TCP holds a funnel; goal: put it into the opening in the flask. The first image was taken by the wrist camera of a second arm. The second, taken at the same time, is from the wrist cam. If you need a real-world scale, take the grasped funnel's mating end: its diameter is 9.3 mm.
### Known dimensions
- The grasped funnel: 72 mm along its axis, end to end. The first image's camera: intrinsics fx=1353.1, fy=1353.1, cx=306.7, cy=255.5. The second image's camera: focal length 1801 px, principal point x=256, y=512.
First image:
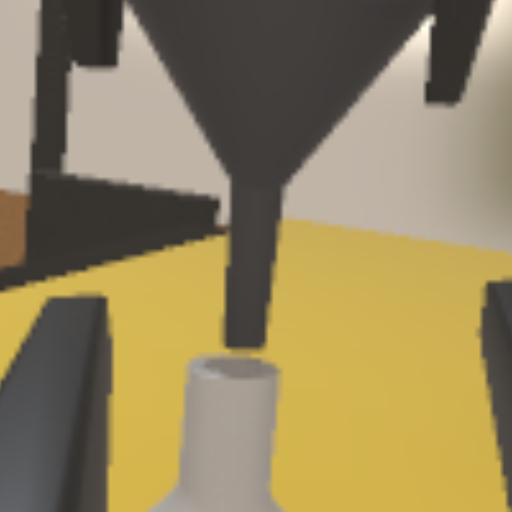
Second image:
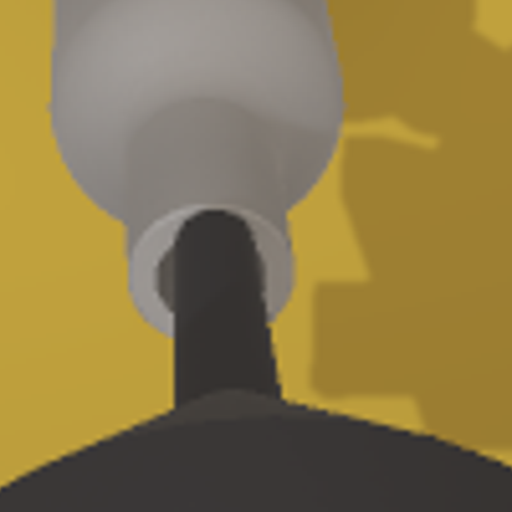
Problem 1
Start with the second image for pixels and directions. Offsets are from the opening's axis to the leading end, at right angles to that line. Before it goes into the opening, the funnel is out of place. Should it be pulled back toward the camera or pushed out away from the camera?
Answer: Pushed out
